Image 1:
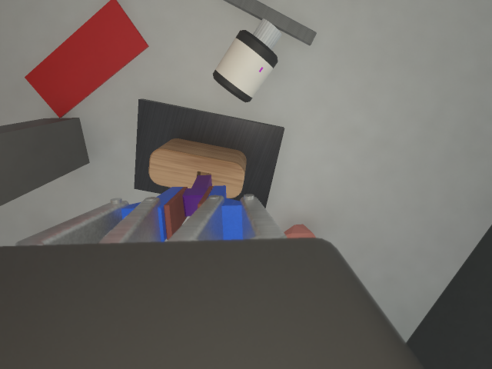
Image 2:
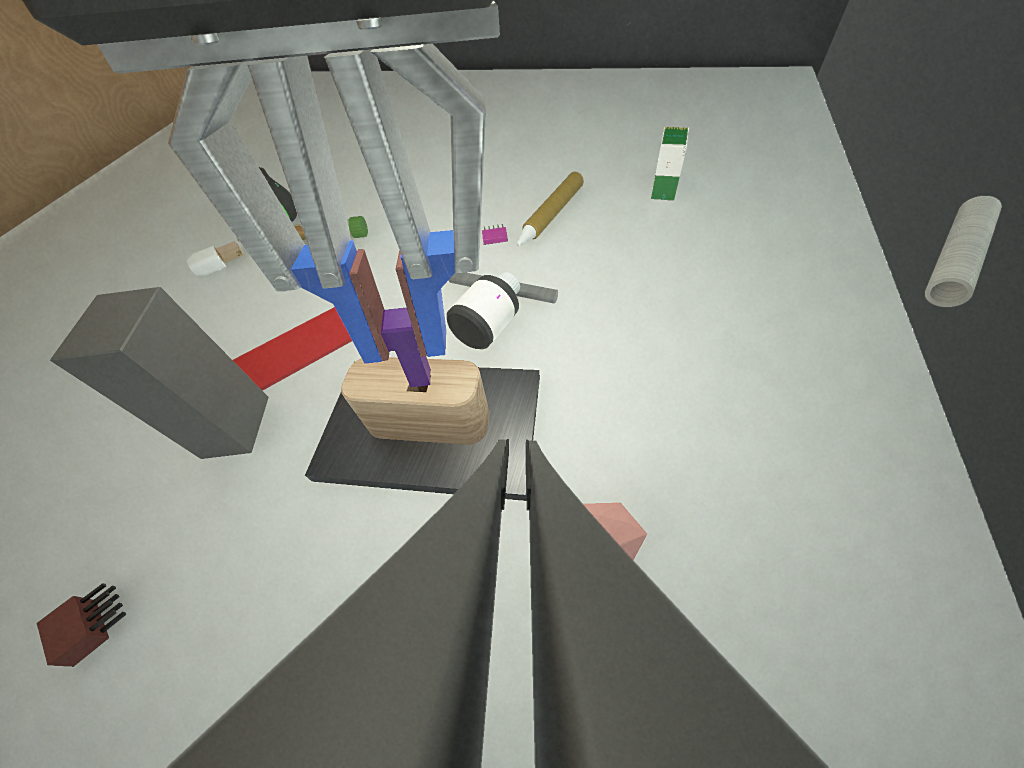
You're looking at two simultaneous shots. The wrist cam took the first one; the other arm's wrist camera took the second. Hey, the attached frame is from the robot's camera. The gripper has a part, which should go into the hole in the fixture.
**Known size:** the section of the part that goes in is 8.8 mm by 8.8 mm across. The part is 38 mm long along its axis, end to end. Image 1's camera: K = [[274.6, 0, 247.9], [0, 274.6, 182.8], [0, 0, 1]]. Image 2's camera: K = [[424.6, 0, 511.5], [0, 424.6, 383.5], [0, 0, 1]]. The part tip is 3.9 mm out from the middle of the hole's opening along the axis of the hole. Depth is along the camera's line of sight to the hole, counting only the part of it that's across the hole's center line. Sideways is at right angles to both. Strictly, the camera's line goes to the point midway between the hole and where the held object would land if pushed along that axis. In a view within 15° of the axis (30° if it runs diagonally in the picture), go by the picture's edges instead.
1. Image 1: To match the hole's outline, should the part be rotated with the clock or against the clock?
with
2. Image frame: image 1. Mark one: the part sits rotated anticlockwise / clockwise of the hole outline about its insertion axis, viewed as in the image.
anticlockwise
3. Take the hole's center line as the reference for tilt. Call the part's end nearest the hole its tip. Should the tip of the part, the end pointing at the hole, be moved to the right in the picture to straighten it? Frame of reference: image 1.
Yes
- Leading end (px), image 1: (205, 181)
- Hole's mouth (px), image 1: (203, 179)
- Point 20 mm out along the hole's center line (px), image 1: (197, 190)
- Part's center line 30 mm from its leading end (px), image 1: (197, 200)
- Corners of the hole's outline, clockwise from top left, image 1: (197, 171), (210, 173), (209, 186), (195, 184)
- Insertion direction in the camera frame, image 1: [0.03, -0.35, 0.94]
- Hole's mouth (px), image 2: (418, 383)
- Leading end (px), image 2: (420, 378)
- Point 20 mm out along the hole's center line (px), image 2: (406, 354)
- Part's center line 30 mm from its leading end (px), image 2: (403, 332)
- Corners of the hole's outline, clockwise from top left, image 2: (411, 374), (430, 375), (426, 392), (406, 391)
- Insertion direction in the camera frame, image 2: [0.09, 0.59, 0.81]
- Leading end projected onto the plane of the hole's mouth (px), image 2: (423, 383)
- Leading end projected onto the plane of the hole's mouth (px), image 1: (206, 179)
